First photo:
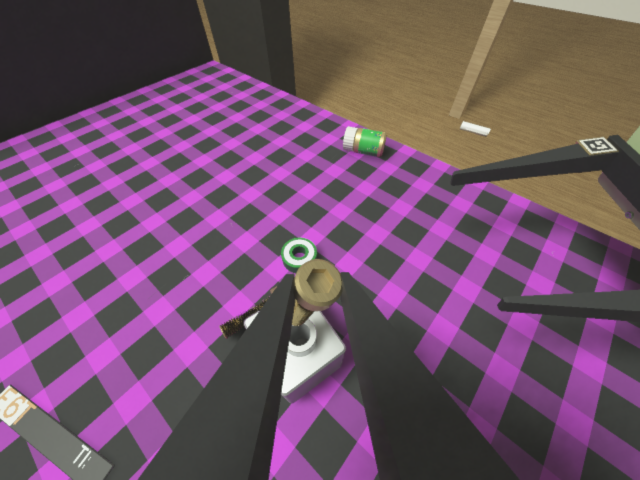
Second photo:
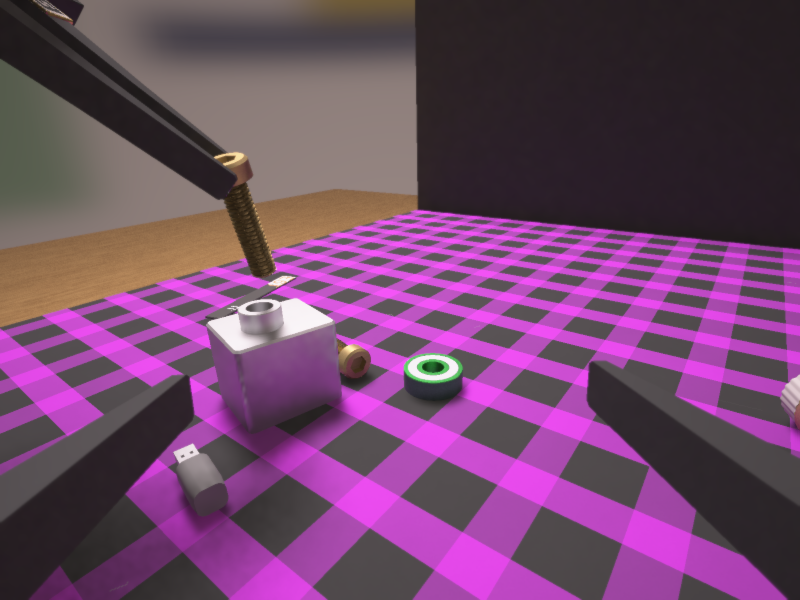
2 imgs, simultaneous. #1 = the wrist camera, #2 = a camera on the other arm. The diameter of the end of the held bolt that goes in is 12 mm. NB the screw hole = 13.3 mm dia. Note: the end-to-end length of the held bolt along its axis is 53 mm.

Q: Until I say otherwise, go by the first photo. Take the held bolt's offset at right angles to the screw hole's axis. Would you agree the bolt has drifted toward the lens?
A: No

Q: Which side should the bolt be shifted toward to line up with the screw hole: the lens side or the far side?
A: the lens side

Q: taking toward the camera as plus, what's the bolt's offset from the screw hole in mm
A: -5 mm

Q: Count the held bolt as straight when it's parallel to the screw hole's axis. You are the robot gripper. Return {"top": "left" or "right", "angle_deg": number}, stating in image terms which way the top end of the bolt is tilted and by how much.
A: {"top": "right", "angle_deg": 12}

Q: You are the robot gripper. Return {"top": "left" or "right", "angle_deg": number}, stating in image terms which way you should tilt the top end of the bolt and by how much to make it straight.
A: {"top": "left", "angle_deg": 12}

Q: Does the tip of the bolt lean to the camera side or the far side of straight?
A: It leans to the far side, by 10°.

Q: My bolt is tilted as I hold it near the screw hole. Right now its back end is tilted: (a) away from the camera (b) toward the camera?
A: b

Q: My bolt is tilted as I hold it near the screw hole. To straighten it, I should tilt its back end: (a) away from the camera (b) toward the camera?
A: a
